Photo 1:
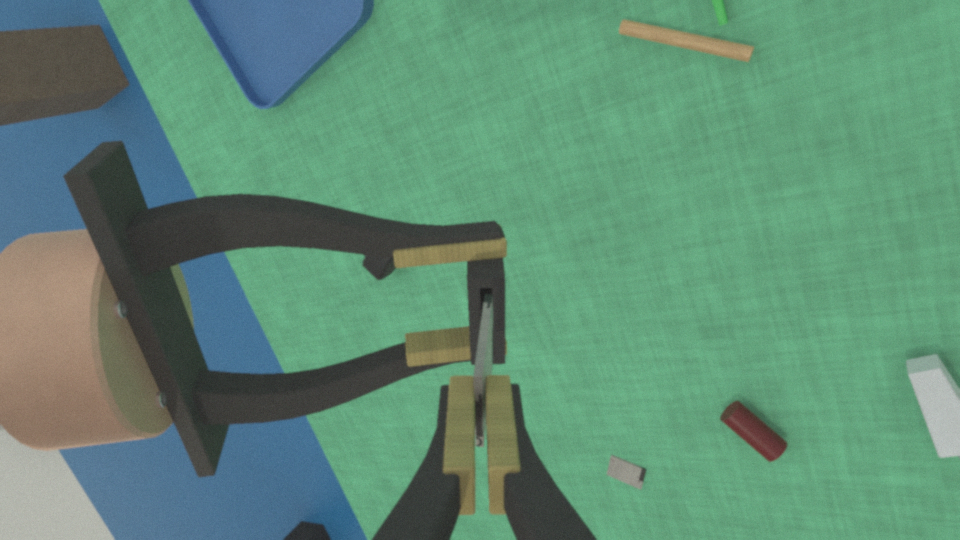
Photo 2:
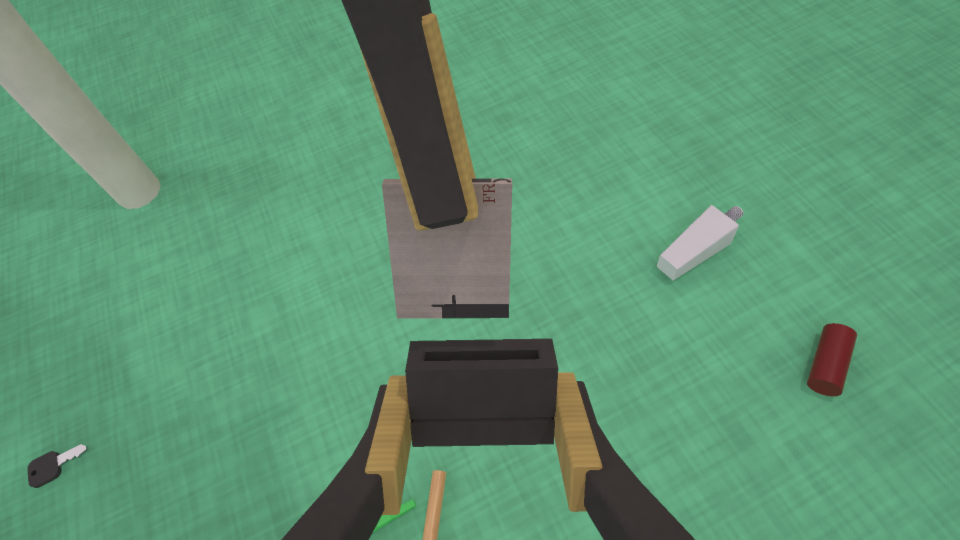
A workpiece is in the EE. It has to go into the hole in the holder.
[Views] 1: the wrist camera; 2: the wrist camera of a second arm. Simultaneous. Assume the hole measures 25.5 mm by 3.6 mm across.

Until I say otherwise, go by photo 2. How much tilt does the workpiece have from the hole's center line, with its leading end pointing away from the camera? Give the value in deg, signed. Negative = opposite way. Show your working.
Leading end at (453, 315)
20 mm back along its center line: (449, 236)
If it were straight, that would be at (449, 231)
The difference has a component of 4.5 px toward the camera
At about 2.09 px/mm, that's 4.5 / 2.09 = 2.2 mm
Its rear end leans asin(2.2 / 20) = 6° that way, so its leading end points away from the camera
Answer: +6
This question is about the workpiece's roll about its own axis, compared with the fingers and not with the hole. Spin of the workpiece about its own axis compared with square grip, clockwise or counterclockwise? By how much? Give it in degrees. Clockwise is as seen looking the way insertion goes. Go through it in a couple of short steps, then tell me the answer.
Across its leading end, its midline runs from (397, 316) to (508, 315)
Square in the fingers, that would run from (397, 316) to (508, 315)
So it's rolled about 0°
Answer: 0 degrees
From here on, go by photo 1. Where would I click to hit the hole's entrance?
(487, 323)
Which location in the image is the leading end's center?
(489, 328)
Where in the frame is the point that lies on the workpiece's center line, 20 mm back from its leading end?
(483, 377)
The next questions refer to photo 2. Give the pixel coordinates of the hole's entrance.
(481, 353)
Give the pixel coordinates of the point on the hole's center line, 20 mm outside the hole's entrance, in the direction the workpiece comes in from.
(480, 275)
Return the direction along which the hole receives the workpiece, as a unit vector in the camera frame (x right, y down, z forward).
[0.01, 0.88, 0.47]
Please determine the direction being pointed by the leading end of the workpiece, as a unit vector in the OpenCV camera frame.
[0.01, 0.83, 0.56]
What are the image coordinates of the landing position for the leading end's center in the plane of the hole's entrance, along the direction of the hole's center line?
(454, 353)
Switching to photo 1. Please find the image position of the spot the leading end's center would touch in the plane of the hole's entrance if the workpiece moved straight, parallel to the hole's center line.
(488, 307)
